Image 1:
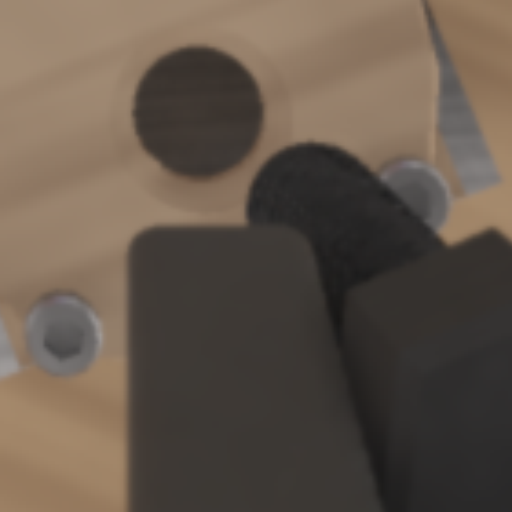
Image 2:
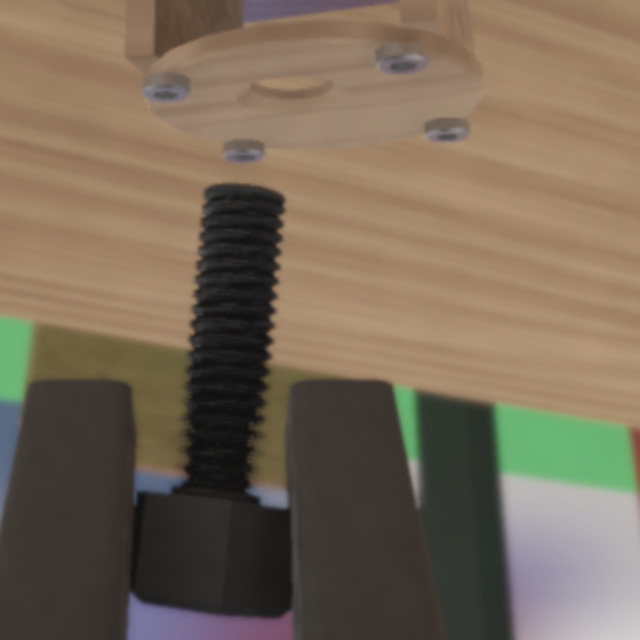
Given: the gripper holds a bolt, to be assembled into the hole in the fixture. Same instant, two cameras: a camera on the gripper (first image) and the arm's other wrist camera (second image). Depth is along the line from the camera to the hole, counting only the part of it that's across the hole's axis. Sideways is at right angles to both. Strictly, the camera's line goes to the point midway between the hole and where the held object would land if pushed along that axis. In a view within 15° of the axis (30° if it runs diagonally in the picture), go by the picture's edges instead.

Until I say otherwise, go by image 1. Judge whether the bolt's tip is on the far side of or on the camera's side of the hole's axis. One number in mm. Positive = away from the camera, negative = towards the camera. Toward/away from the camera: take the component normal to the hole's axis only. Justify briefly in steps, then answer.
Image 1: tip at [311, 211], hole at [200, 118]
Image 2: tip at [245, 193], hole at [292, 96]
Let g be the gap along the axis, d the offset away from image 1's camera, and s the offset to the right in image 1
s ≈ 3.5 mm
In image 1 it looks 6.6 mm out along the axis: 0.28 g + 0.96 d - 0.04 s = 6.6
In image 2 it looks 8.8 mm out along the axis: 0.95 g - 0.3 d + 0.11 s = 8.8
Solving: g = 10.1 mm, d = 4.1 mm
Answer: +4.1

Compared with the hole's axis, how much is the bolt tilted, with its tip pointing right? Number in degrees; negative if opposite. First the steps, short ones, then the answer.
Tip at [311, 211]
20 mm back along its center line: [432, 346]
If it were straight, that would be at [385, 349]
The difference has a component of 43.8 px right
At about 21.4 px/mm, that's 43.8 / 21.4 = 2.0 mm
Its tail end leans asin(2.0 / 20) = 6° that way, so its tip points left
Answer: -6

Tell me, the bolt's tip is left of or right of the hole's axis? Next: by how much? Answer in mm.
right, 3.5 mm
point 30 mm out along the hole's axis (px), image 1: [276, 296]
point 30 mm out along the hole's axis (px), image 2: [303, 426]
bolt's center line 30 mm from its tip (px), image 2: [209, 558]
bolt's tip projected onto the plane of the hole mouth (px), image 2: [243, 88]
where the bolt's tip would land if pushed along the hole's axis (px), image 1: [282, 157]
